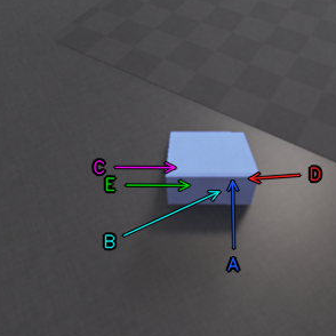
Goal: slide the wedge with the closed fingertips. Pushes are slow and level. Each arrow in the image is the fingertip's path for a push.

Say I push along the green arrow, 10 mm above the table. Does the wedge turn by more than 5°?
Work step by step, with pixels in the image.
The push goes from (126, 185) to (188, 185).
In the image, it goes mostly right.
The center of mass is at (209, 167).
The push's line passes below the center of mass.
Pushing right, below the center of mass, turns it counterclockwise.
Answer: Yes
